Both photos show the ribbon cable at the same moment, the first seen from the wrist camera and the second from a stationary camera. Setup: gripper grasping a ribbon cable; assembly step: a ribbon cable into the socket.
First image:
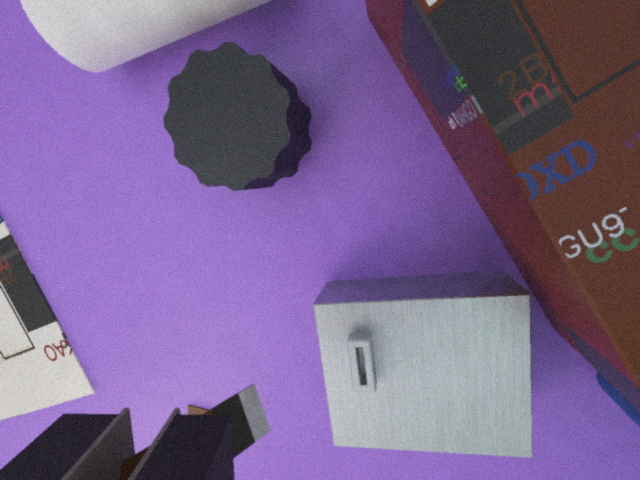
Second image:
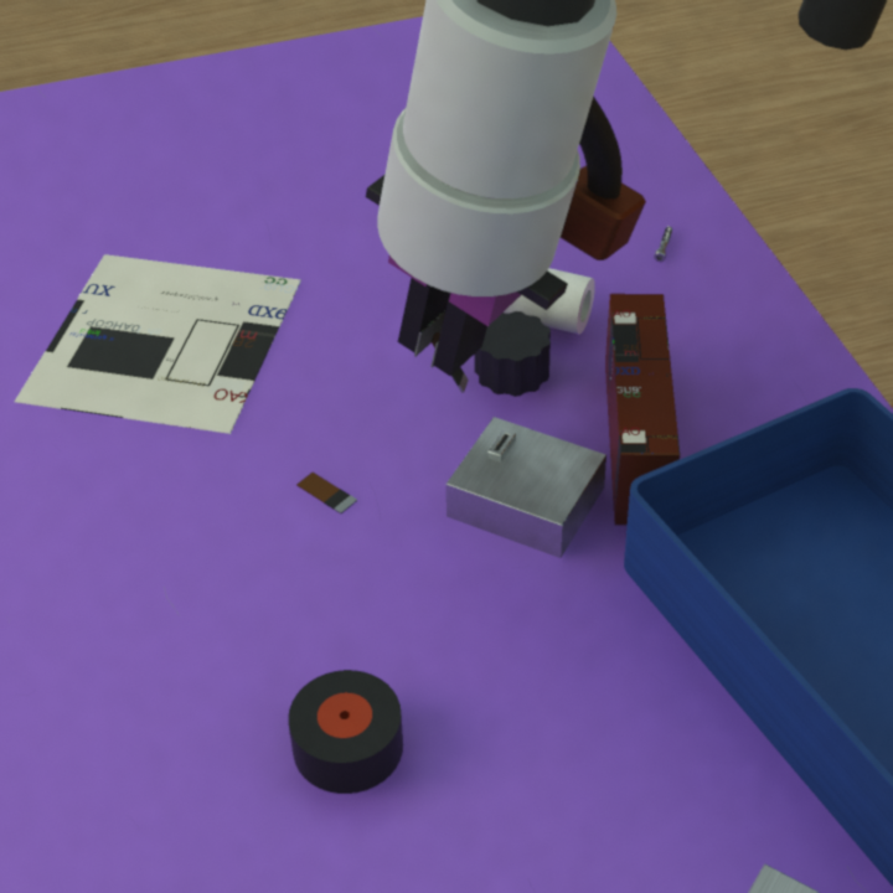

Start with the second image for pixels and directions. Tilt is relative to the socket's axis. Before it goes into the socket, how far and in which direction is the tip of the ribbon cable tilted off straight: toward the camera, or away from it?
16.3° toward the camera

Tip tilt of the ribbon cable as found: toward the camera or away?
As found, the tip is tilted 16.3° toward the camera.

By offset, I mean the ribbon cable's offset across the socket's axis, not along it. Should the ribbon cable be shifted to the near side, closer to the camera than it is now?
Yes

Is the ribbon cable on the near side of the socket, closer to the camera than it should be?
No

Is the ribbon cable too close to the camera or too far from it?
Too far

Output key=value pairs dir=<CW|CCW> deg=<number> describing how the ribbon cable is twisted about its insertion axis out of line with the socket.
dir=CCW deg=19.1

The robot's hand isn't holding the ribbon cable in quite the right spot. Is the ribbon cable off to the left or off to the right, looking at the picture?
It's off to the left.

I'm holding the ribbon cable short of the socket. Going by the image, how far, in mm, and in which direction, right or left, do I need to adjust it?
15.6 mm, right

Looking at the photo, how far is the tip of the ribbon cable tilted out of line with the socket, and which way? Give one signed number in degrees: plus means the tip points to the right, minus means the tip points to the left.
28.5°

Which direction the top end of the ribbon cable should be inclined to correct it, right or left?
It should be inclined to the right.

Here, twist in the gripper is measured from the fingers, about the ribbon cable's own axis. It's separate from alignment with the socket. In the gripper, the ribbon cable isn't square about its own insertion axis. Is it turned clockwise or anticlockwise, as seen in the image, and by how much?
anticlockwise, 29.8°

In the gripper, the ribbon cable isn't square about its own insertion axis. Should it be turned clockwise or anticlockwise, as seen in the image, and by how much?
clockwise, 29.8°

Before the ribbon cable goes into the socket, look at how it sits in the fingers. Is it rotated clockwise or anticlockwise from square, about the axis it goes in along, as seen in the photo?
It's rotated anticlockwise from square.
